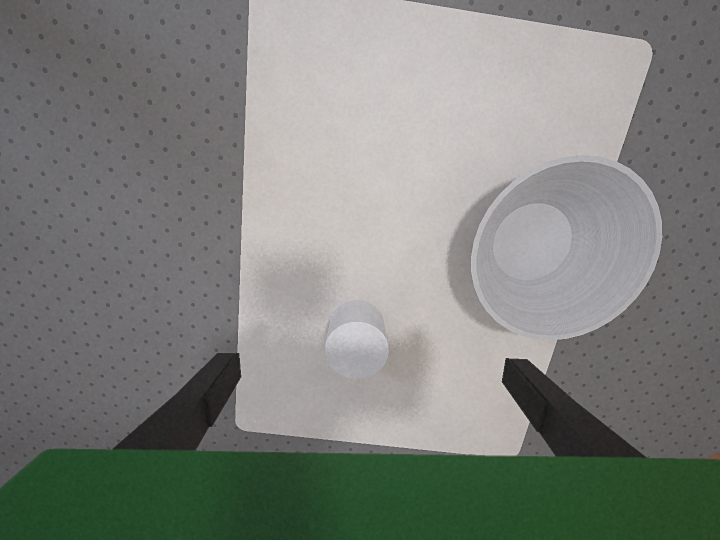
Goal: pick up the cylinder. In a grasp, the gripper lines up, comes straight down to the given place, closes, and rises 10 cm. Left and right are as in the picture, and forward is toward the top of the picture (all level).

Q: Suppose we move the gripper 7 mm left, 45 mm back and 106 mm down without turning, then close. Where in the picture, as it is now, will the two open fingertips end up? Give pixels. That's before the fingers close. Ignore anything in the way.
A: [288, 338] and [424, 341]

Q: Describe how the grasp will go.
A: It's held firmly, and lifts cleanly.

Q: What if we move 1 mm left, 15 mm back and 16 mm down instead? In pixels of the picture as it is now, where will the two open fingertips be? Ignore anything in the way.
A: [254, 373] and [480, 377]

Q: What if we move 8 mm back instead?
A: [242, 383] and [500, 387]

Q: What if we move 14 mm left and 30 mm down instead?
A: [233, 329] and [446, 333]

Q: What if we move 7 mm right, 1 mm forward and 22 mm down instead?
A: [272, 334] and [496, 338]
